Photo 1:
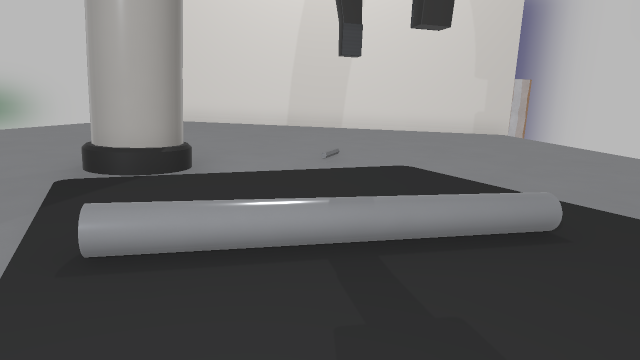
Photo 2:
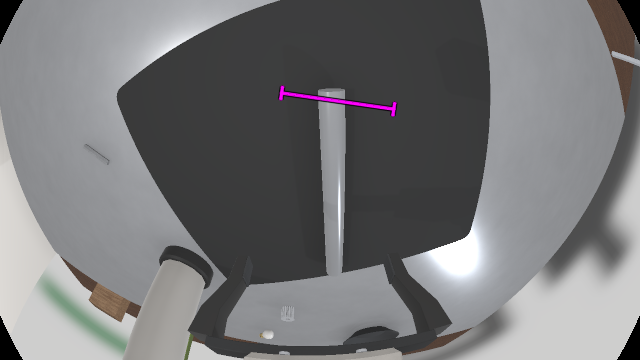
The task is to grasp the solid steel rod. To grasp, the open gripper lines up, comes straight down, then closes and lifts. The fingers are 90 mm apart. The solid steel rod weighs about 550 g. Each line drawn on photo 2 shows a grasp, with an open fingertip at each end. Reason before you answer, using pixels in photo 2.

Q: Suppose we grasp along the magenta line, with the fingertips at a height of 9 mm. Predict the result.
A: Open fingertips: [281, 92] and [393, 109]
Way in: clear.
The fingers overlap it by 11 mm from their tips.
Width at the pads: 22 mm
Once gripped, the pads press on it about 10° from head-on.
Weight: about 550 g
Center of mass: [333, 205], 103 mm horizontally from the middle of where it's gripped
That's more twist than the pads can resist.
Answer: It swings in the fingers, since they grip too far from its center of mass.
